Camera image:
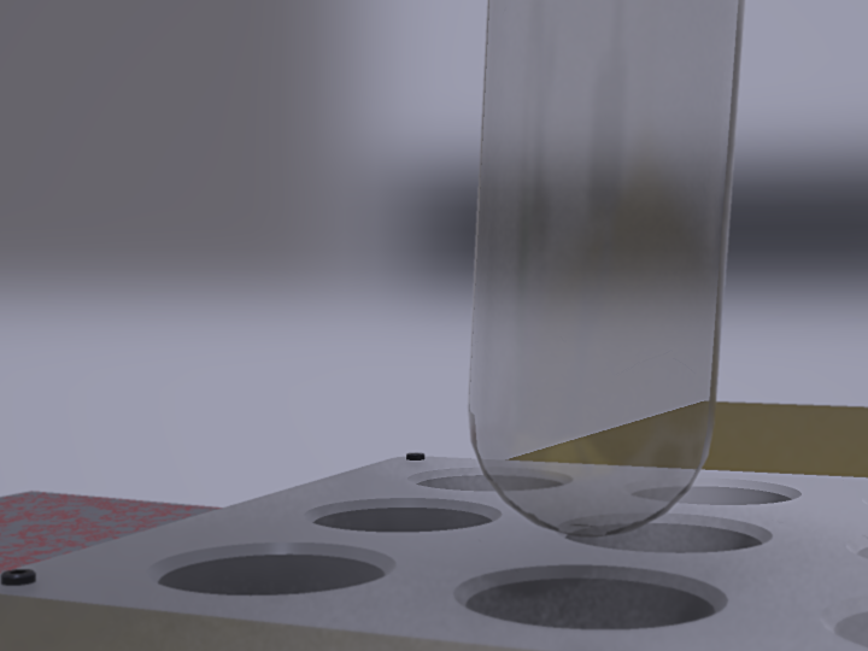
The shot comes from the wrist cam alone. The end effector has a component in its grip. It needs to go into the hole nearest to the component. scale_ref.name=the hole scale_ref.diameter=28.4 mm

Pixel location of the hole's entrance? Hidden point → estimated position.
[589, 593]
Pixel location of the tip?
[582, 530]
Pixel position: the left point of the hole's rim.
[466, 590]
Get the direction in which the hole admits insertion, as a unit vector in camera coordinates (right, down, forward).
[0.00, 1.00, 0.04]
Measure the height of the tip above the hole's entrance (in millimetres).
7.4 mm
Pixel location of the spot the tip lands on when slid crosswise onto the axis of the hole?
[589, 530]
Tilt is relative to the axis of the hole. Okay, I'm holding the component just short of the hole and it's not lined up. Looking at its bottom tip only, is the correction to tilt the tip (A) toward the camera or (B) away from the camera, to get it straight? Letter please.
A
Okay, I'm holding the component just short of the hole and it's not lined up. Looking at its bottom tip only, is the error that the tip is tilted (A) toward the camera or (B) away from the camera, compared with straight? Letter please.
B
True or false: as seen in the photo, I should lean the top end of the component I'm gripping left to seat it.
True
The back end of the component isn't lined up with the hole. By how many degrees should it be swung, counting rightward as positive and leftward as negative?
-3.2°
